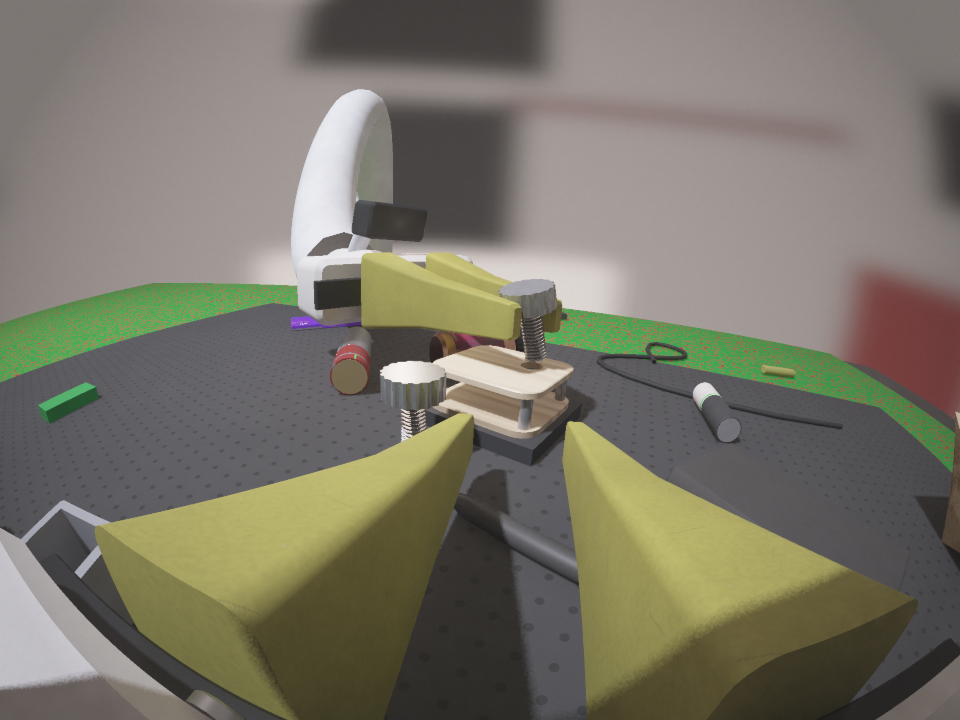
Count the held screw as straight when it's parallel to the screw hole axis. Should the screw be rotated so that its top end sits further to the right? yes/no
yes

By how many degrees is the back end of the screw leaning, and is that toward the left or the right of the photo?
12°, toward the left.

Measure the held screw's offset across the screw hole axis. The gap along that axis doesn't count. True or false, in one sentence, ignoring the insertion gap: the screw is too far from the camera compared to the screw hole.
True, it is too far from the camera.

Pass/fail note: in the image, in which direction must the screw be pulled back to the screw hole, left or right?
Left

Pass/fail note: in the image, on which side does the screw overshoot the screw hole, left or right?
Right

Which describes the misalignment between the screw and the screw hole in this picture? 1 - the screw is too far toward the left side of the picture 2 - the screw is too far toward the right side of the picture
2

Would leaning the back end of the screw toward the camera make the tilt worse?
Yes

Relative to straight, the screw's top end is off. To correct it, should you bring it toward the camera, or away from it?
away

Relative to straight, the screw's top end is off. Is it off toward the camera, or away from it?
toward
